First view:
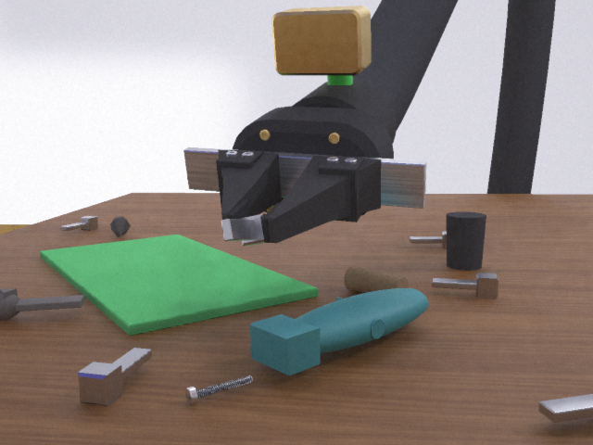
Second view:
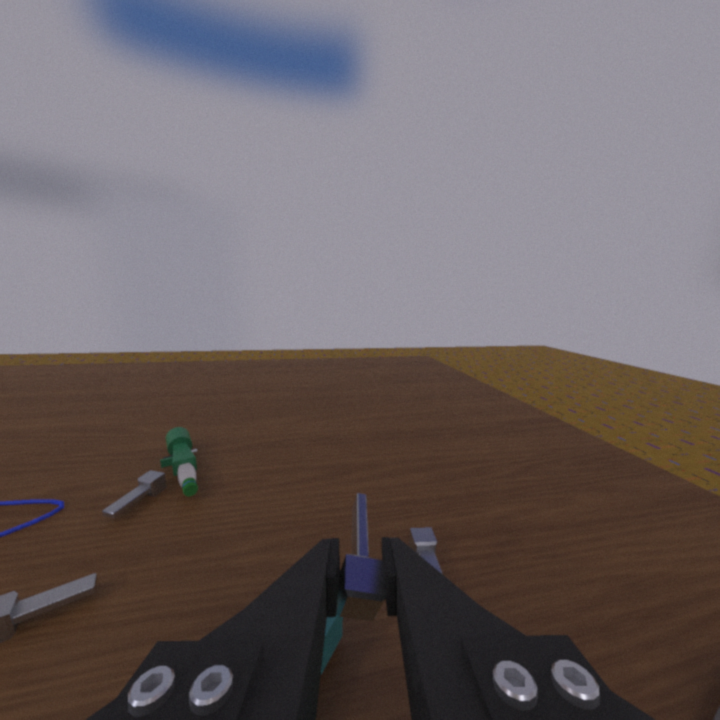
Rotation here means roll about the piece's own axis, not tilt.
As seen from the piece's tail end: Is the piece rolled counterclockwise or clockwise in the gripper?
clockwise
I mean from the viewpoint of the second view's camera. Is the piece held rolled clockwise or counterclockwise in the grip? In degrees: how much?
clockwise, 16°
